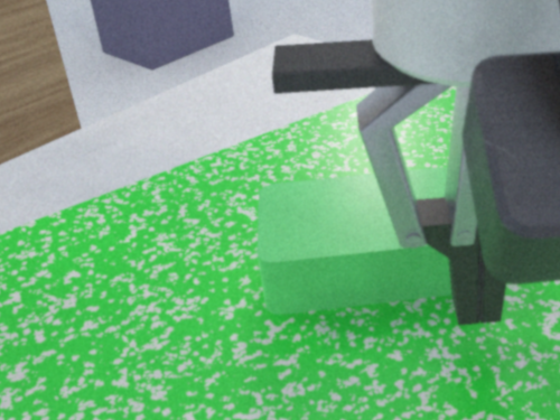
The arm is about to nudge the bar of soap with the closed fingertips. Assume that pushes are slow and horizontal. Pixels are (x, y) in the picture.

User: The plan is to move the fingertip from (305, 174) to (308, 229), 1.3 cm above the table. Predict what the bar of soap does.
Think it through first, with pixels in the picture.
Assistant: In the picture, it goes mostly down.
The center of mass is at (367, 236).
The push's line passes left of the center of mass.
Pushing down, left of the center of mass, turns it counterclockwise.
Answer: It slides, and turns counterclockwise by about 25° (seen from above).
